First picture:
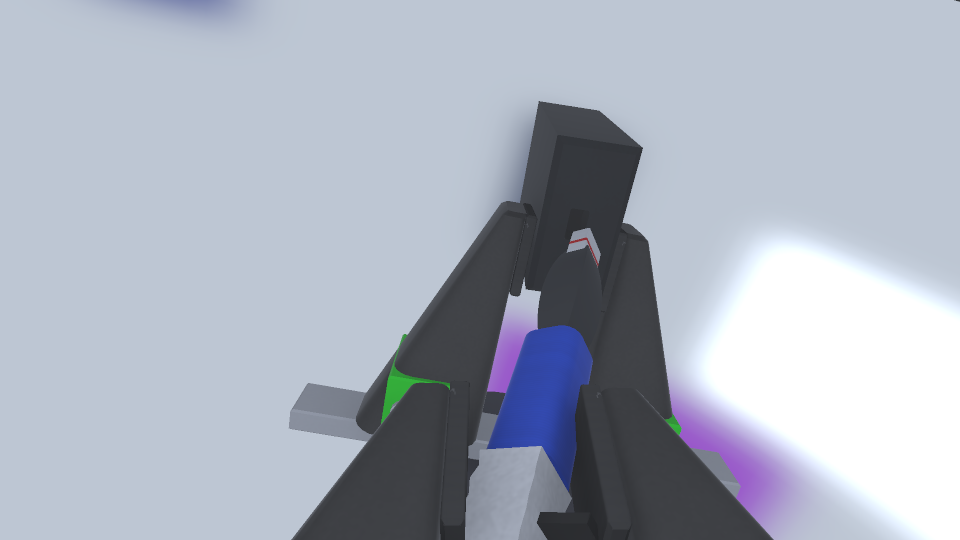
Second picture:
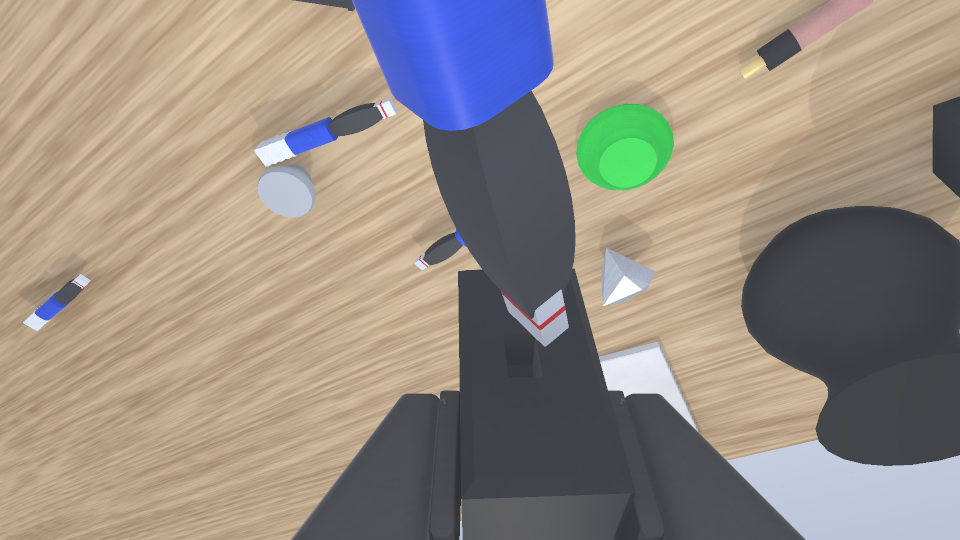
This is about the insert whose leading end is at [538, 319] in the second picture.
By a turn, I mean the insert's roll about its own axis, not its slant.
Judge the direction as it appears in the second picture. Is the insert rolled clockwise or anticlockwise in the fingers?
anticlockwise
